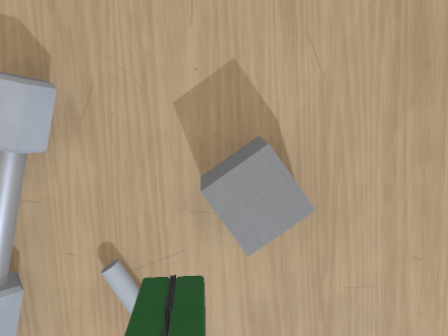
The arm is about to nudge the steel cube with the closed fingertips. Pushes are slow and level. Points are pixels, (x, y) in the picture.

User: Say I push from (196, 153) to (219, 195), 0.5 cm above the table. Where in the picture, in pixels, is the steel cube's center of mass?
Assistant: (253, 192)

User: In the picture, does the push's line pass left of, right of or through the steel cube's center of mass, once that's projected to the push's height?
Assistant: Left of it

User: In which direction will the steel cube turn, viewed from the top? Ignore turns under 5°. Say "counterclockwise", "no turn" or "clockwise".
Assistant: counterclockwise
